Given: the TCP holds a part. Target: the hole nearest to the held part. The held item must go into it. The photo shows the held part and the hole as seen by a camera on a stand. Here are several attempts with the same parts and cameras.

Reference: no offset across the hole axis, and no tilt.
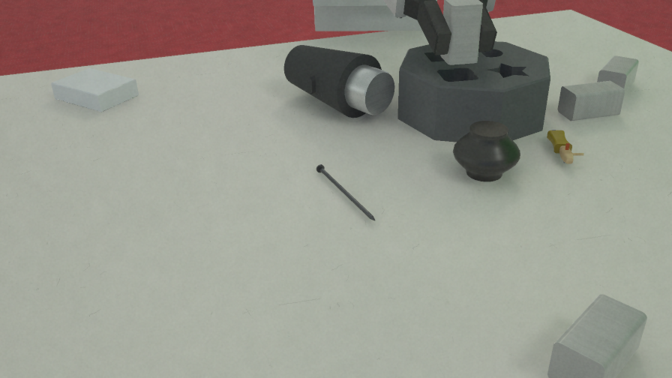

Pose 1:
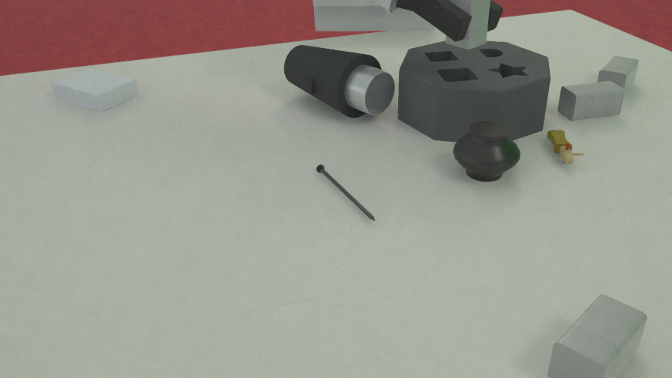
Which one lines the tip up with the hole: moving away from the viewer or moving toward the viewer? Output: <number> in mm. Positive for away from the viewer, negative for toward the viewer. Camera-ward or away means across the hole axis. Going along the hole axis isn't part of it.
-0.9
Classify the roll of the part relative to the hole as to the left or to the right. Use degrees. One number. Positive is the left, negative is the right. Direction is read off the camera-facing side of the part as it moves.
-34.3
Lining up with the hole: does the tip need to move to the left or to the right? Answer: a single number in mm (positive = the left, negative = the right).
3.6
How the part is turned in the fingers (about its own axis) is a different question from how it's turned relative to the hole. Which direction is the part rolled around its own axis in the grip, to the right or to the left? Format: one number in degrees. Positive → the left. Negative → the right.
-3.7
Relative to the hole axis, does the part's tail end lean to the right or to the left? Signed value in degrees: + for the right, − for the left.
0.1
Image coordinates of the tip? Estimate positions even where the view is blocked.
[465, 42]
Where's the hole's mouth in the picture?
[457, 74]
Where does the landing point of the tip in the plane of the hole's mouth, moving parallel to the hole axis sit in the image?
[463, 74]
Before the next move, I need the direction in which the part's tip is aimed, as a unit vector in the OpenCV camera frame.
[0.02, 0.86, 0.51]
